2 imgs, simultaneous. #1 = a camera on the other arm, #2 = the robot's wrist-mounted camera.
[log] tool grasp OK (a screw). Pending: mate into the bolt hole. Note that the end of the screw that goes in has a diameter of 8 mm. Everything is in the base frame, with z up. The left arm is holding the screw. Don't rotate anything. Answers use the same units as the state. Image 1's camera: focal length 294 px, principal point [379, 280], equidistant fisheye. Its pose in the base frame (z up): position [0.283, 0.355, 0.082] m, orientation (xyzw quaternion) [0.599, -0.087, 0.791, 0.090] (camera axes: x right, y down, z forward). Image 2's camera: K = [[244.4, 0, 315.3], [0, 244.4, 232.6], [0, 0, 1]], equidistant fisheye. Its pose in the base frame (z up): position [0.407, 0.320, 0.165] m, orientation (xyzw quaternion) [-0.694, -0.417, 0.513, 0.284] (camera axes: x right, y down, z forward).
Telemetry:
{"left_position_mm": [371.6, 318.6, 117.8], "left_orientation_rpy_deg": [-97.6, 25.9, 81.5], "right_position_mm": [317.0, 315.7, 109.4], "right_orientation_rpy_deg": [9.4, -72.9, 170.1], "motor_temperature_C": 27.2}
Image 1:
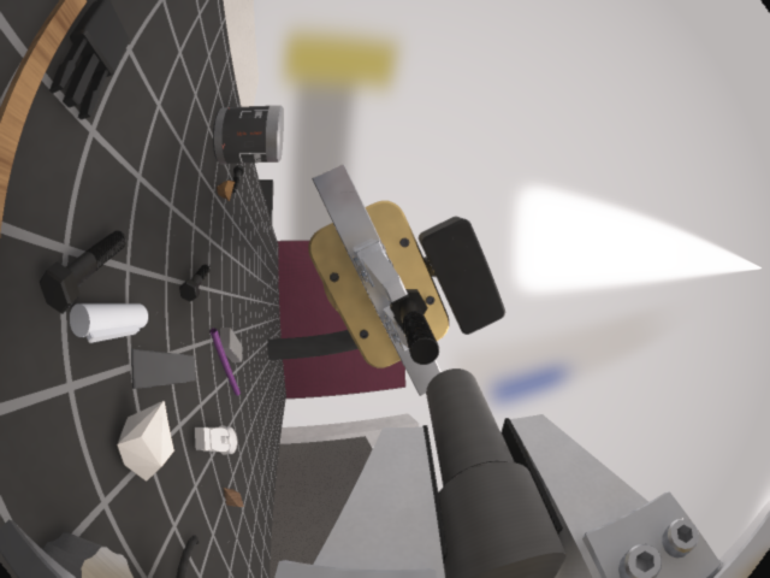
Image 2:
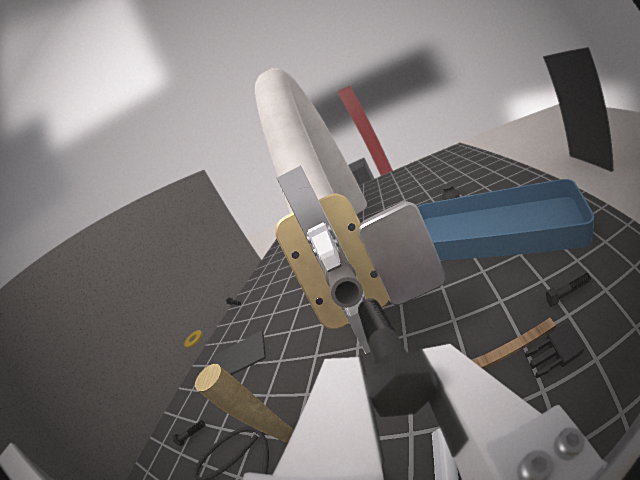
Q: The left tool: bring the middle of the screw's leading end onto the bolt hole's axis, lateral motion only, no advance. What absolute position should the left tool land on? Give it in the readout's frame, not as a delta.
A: [370.0, 314.4, 123.0]

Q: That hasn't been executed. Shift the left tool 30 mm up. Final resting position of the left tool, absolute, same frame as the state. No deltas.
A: [371.6, 318.6, 147.8]
